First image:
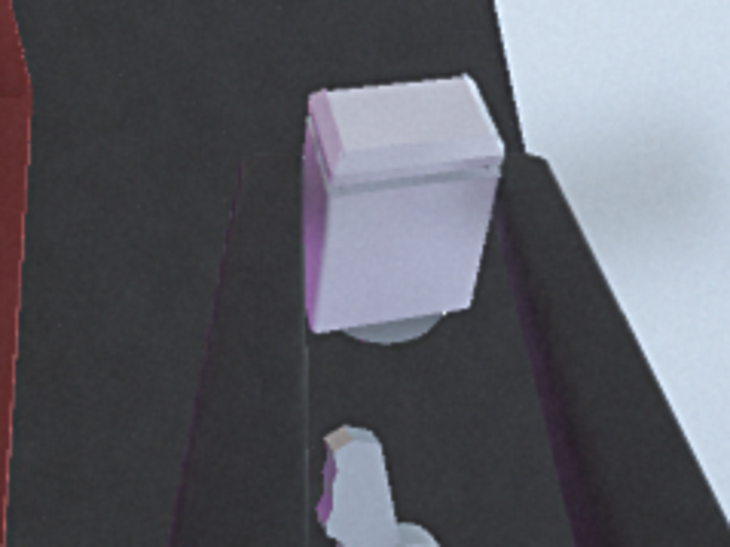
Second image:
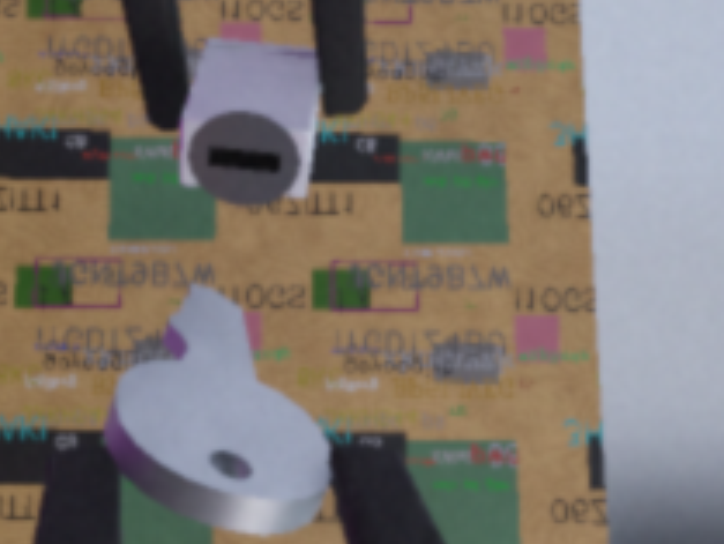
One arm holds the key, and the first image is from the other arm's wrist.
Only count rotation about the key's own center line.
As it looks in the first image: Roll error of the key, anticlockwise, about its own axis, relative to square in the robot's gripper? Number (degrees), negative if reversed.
15.9
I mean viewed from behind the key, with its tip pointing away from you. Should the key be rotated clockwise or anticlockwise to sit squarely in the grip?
anticlockwise
